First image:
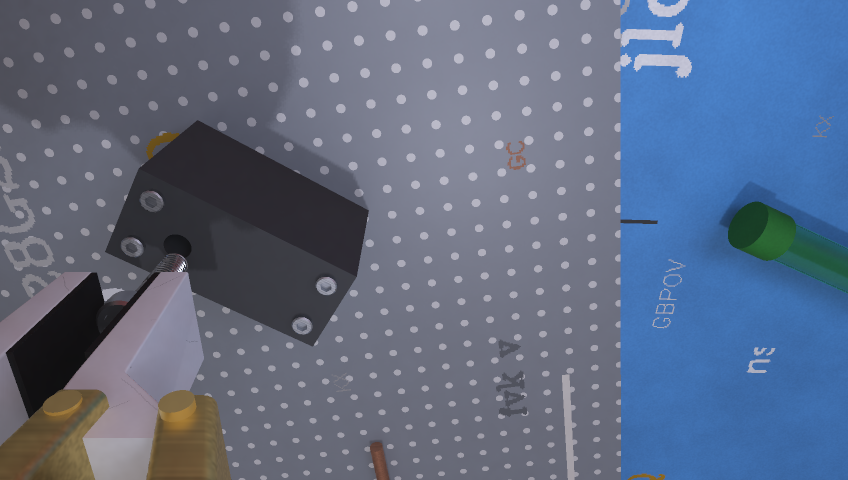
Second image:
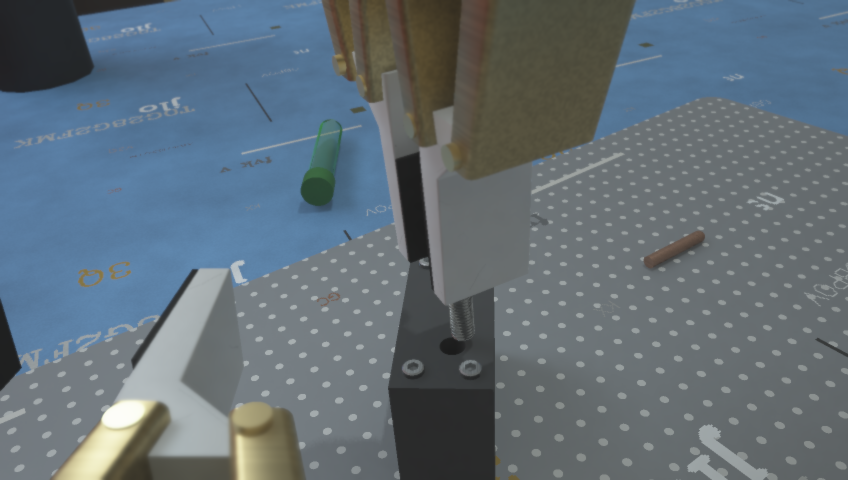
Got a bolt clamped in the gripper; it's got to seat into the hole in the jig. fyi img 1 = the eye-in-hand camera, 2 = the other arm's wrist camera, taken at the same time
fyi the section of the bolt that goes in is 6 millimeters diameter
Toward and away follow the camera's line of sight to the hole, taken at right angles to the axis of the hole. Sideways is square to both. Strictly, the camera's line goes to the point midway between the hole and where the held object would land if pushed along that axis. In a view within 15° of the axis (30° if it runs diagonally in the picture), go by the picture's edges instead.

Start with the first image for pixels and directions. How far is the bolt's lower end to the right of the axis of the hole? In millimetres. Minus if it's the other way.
+2.1
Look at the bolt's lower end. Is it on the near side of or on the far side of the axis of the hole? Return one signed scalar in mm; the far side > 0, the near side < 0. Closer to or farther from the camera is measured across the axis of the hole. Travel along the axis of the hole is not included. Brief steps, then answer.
The first image: tip at (176,263), hole at (177,246)
The second image: tip at (463,333), hole at (452,346)
Let g be the gap along the axis, d the offset away from the first image's camera, and s the offset to the right in the first image
s ≈ 2.1 mm
In the first image it looks 3.5 mm out along the axis: 0.57 g + 0.82 d - 0.01 s = 3.5
In the second image it looks 2.9 mm out along the axis: 0.74 g - 0.17 d + 0.65 s = 2.9
Solving: g = 2.6 mm, d = 2.5 mm
Answer: +2.5
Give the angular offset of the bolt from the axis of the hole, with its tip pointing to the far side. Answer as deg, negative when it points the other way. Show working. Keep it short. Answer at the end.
If it were straight, the bolt would be seen about 36° from end-on
It's seen about 35° from end-on
Its back end leans 36 - 35 = 1° to the near side, so its tip points to the far side
Answer: +1
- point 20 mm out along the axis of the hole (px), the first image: (143,290)
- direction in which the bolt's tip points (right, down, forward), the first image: [0.00, -0.42, 0.91]
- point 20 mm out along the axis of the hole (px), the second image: (448,282)
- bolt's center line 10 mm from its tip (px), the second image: (460,302)
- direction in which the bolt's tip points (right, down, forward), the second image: [0.09, 0.83, 0.55]
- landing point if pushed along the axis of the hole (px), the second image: (463,341)
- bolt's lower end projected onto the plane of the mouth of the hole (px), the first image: (180,258)
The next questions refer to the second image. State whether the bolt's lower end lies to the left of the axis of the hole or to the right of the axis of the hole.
right
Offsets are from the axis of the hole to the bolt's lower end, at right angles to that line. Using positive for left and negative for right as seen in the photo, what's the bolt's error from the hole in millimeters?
-2.8 mm
